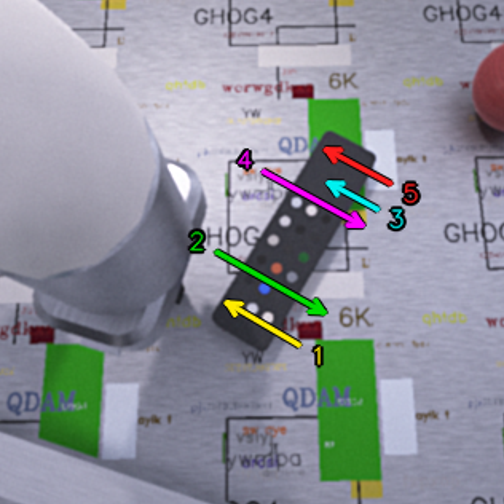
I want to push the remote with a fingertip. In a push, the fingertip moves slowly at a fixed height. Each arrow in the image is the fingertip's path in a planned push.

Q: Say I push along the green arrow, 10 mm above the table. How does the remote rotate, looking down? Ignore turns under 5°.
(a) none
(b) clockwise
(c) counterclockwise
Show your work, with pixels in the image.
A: The push goes from (217, 252) to (323, 312).
In the image, it goes mostly right.
The center of mass is at (296, 237).
The push's line passes below the center of mass.
Pushing right, below the center of mass, turns it counterclockwise.
Answer: c
